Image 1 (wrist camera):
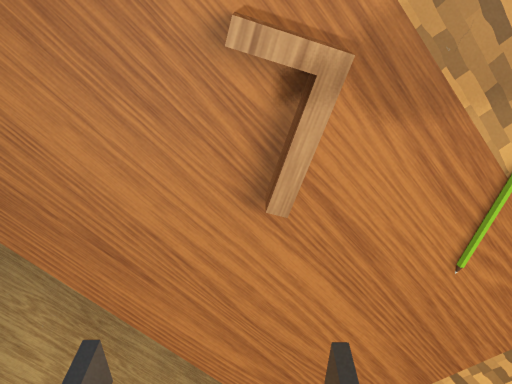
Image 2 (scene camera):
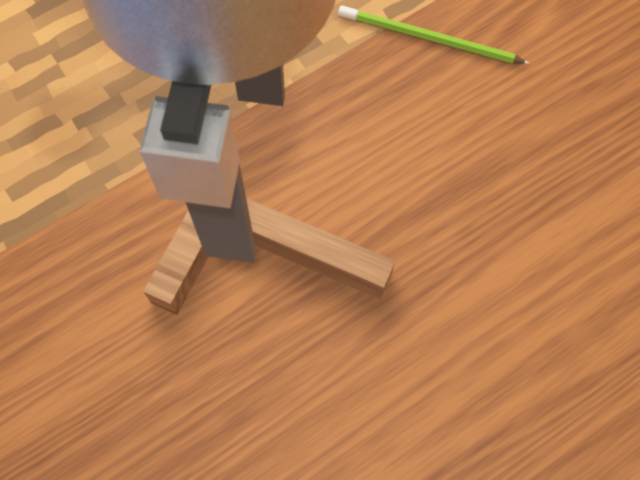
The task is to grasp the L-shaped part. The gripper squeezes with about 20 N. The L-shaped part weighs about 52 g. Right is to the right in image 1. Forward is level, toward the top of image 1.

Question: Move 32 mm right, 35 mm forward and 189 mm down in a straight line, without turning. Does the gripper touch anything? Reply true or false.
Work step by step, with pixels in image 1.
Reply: Path of the gripper's tip: (217, 360) to (287, 77)
Height above the table: 199 mm to 10 mm
After 179 mm, a finger hits the L-shaped part at (336, 100).
Answer: true
